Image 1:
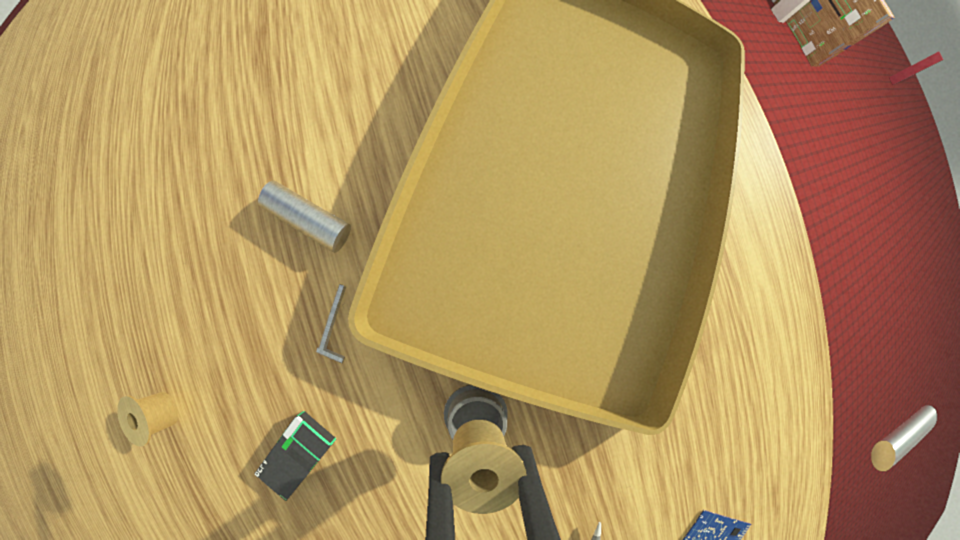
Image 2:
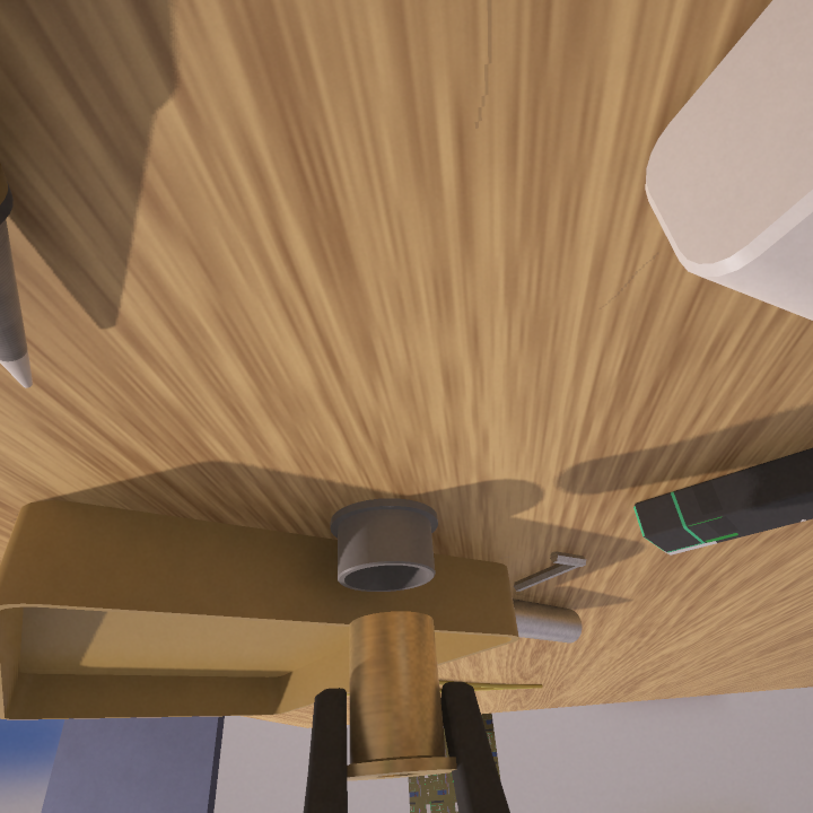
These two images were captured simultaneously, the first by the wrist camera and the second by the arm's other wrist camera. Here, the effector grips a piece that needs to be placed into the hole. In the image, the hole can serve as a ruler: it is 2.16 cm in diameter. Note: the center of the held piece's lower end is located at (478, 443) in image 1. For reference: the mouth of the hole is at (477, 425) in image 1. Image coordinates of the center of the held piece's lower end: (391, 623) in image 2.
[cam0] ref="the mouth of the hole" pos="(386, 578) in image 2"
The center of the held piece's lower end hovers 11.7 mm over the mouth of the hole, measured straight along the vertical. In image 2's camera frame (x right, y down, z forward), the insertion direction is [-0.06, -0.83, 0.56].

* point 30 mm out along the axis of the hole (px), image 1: (482, 454)
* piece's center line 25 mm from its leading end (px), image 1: (483, 473)
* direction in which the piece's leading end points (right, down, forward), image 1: [-0.08, 0.03, 1.00]
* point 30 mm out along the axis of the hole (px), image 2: (392, 712)
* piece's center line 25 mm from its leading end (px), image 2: (397, 747)
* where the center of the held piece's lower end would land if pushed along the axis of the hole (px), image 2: (389, 574)
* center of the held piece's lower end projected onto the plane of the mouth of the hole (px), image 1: (477, 432)

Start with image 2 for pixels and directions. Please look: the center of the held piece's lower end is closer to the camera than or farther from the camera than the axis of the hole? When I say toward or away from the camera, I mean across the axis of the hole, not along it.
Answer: closer

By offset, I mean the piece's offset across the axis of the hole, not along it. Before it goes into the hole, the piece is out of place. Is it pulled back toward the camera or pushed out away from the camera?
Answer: Pulled back
